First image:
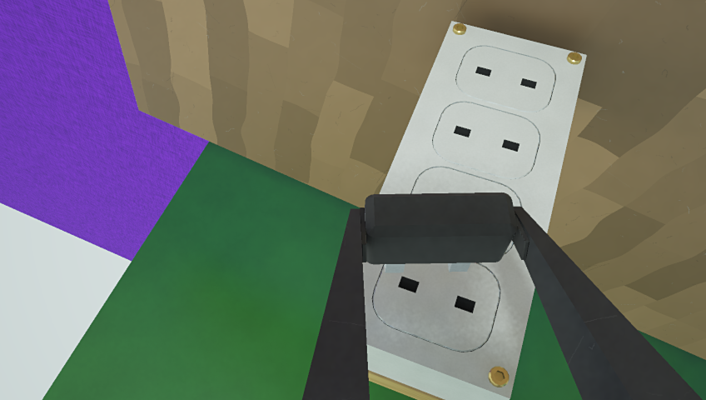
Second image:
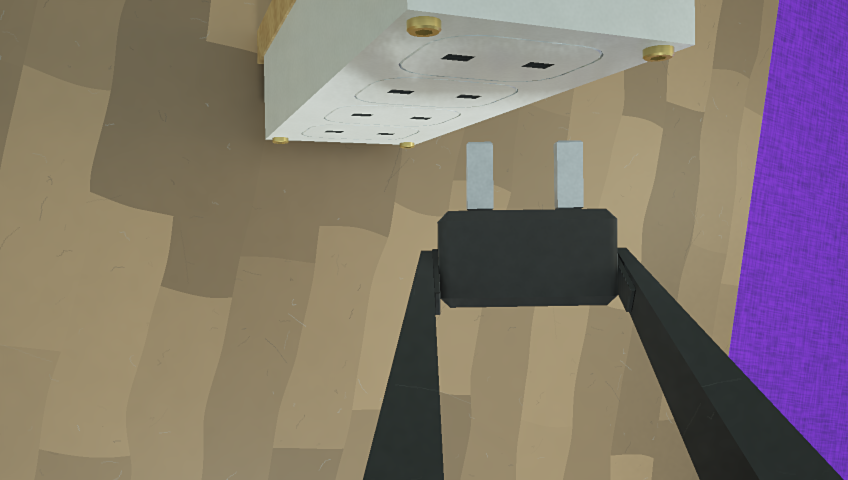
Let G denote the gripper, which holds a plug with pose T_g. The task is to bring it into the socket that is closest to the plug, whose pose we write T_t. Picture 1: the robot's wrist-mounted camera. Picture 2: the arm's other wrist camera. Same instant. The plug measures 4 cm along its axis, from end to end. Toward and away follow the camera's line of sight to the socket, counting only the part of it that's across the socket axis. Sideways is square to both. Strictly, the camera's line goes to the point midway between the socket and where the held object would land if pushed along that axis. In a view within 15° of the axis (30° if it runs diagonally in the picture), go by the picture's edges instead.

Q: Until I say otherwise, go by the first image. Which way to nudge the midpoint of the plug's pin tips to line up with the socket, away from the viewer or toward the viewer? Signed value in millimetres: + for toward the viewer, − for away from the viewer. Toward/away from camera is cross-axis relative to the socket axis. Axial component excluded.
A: 0.2

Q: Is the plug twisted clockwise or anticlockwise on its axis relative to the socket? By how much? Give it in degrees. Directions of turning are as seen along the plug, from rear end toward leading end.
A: 22° anticlockwise

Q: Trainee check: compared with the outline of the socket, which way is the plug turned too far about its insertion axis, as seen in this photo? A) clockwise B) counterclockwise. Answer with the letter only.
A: B

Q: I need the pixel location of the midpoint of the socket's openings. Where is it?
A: (436, 294)

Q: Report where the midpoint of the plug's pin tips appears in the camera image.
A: (425, 267)

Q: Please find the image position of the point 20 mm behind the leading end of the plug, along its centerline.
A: (432, 241)

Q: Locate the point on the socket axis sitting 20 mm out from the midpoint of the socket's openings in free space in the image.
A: (444, 273)

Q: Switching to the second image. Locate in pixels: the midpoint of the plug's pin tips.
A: (523, 141)

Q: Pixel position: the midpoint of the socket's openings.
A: (498, 61)

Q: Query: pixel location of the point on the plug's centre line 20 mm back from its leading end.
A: (524, 222)

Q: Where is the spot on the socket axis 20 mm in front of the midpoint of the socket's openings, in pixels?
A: (500, 144)

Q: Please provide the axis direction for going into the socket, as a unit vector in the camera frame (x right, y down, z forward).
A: [-0.02, -1.00, -0.01]

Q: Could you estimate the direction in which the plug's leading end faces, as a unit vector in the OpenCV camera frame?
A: [-0.02, -1.00, -0.01]

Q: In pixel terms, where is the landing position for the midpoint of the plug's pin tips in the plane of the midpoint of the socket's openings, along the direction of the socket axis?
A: (522, 64)

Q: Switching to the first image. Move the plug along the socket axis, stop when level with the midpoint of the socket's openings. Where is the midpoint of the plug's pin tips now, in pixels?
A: (419, 288)
